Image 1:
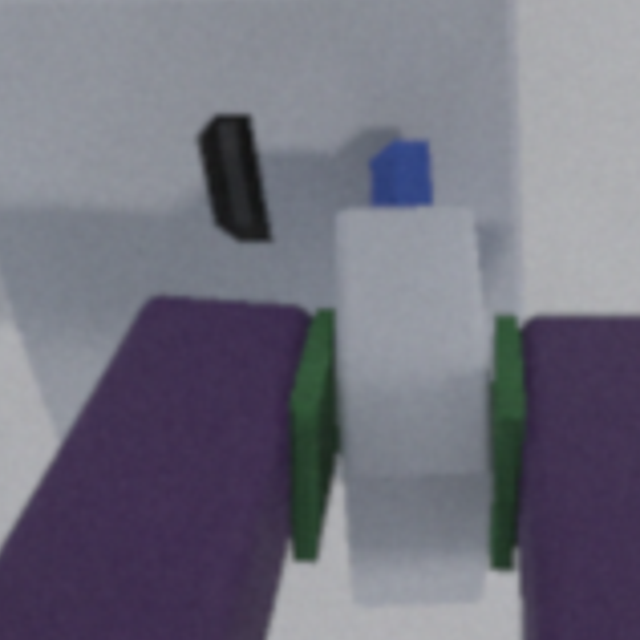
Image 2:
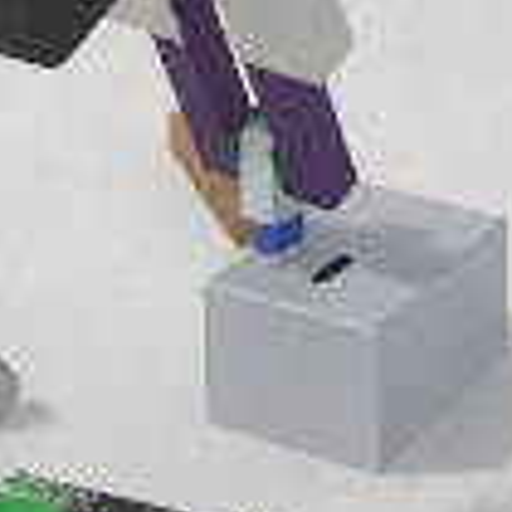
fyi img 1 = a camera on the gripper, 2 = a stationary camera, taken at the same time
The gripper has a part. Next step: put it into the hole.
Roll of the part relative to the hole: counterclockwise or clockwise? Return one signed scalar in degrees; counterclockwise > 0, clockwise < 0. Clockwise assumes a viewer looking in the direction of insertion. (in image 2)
-4
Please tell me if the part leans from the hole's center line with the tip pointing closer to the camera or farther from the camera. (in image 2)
closer
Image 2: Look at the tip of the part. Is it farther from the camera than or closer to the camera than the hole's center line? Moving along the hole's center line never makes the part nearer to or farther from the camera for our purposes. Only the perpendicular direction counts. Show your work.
Image 2: tip at (283, 246), hole at (332, 269)
Image 1: tip at (399, 199), hole at (233, 181)
Let g be the gap along the axis, d the offset away from image 2's camera, and s the offset to the right in image 2
s ≈ -11.2 mm
In image 2 it looks 5.7 mm out along the axis: 0.88 g + 0.48 d + 0.01 s = 5.7
In image 1 it looks 12.9 mm across the axis (right is positive): 0.75 d - 0.66 s = 12.9
Solving: g = 2.6 mm, d = 7.3 mm
So: farther
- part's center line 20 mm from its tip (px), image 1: (410, 411)
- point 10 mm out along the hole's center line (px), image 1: (218, 269)
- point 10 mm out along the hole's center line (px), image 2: (332, 229)
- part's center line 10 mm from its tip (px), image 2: (282, 204)
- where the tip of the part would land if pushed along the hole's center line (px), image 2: (283, 256)
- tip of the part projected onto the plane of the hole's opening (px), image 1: (400, 177)
